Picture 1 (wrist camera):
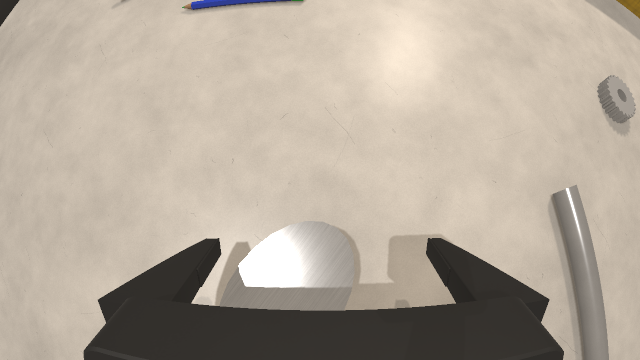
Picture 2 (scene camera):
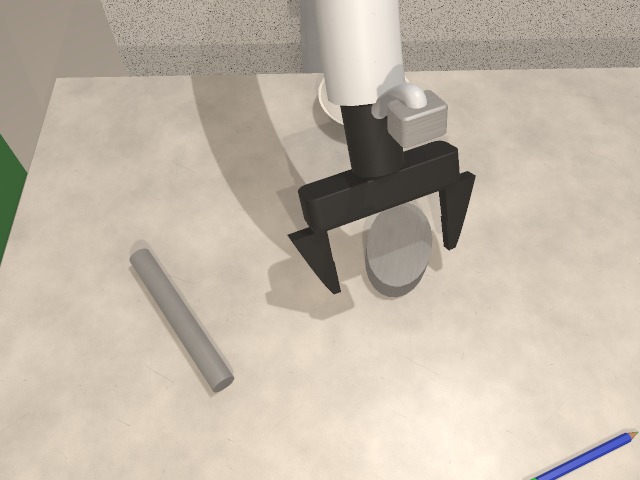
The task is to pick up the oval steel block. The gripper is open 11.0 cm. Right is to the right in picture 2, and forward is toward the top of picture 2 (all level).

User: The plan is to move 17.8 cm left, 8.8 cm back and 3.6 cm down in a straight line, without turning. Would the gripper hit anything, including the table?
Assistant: Yes.
